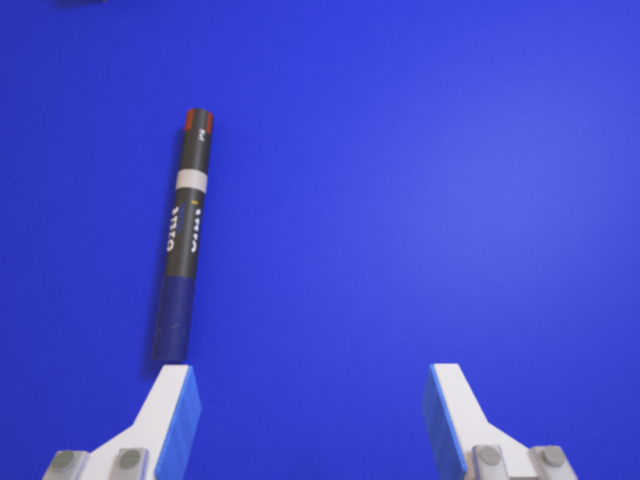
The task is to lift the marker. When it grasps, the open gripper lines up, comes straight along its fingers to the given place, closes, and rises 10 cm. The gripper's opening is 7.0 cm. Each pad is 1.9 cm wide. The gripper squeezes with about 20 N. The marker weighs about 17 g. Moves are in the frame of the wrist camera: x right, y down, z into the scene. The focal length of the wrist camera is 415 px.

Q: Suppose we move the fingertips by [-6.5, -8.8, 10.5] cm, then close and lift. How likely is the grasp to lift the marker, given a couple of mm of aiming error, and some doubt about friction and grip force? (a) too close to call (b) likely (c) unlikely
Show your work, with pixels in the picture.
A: Open fingertips: [135, 163] and [261, 164]
Their height above the table: 1.3 cm
Way in: clear.
The fingers overlap it by 1.7 cm from their tips.
Width at the pads: 1.6 cm
Once gripped, the pads press on it about 5° from head-on.
Weight: about 17 g
Center of mass: [186, 226]
The pads can hold that.
Answer: b

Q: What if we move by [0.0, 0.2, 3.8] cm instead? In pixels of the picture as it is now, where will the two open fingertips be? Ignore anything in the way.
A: [225, 357] and [400, 356]

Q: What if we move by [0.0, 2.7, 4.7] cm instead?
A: [230, 411] and [396, 409]

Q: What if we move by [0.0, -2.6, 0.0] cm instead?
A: [197, 303] and [424, 302]

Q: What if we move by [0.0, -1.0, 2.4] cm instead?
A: [216, 337] and [408, 336]

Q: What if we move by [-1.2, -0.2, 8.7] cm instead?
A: [223, 324] and [358, 323]

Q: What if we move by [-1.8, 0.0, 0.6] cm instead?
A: [147, 381] and [365, 379]

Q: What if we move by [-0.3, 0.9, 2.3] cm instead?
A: [207, 389] and [399, 388]
